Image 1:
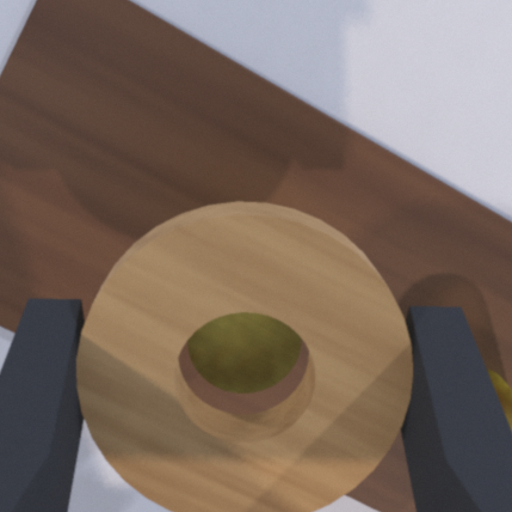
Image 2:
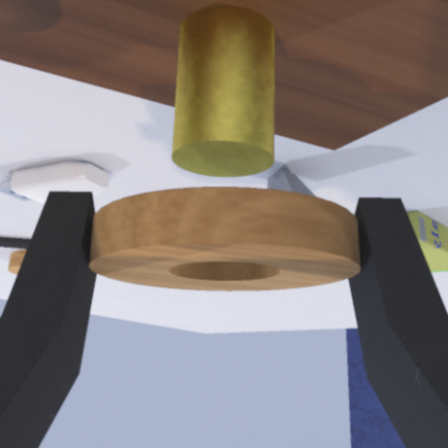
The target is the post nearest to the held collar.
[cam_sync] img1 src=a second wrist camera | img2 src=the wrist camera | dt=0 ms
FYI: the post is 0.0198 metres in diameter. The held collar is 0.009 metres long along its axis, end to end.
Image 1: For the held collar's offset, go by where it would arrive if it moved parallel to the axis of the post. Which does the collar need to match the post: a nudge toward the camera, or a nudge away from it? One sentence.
It needs a nudge away from the camera.
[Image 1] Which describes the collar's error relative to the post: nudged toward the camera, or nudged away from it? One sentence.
It's nudged toward the camera.
